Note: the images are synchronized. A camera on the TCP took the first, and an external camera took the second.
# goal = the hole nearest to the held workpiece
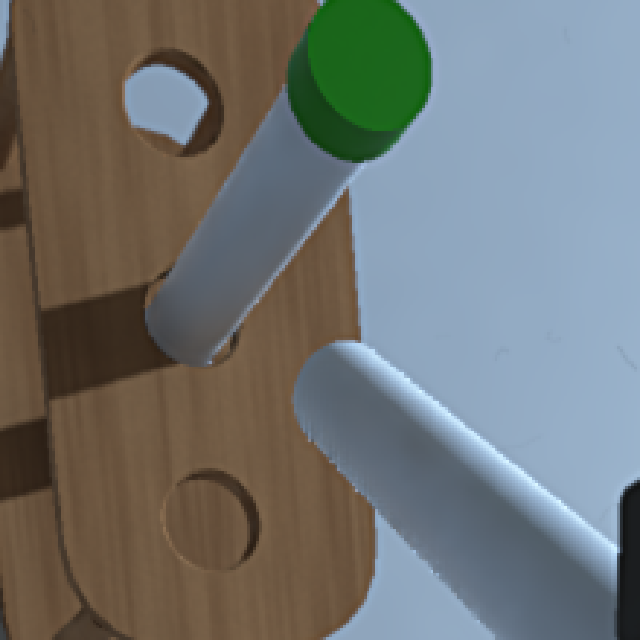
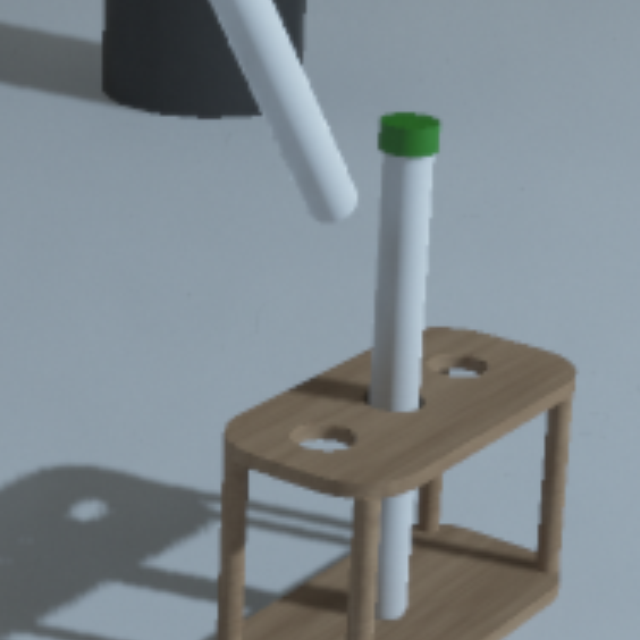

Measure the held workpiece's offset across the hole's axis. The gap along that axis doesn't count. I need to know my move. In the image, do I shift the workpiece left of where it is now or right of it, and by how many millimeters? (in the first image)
Right of it, 0.6 mm
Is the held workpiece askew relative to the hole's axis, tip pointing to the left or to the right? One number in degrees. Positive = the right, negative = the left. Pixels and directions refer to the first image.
1
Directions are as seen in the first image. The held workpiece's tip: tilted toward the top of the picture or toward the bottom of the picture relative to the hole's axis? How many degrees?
32° up
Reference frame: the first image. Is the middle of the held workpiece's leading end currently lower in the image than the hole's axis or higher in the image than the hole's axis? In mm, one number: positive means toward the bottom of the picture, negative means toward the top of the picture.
-0.3
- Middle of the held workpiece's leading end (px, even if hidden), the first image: [339, 393]
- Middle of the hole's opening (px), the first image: [211, 521]
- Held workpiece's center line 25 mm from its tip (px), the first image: [425, 473]
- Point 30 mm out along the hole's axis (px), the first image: [292, 447]
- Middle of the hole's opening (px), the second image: [324, 436]
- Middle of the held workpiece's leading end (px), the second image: [334, 206]
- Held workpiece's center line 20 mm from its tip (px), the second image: [298, 127]
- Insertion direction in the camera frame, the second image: [-0.03, 0.97, 0.26]
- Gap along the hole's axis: 45.3 mm
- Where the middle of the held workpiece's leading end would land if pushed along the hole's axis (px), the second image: [322, 435]
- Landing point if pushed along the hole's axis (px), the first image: [206, 517]
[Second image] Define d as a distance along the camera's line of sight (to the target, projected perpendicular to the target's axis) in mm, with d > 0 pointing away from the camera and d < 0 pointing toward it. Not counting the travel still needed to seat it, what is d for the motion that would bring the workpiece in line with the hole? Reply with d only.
-0.6
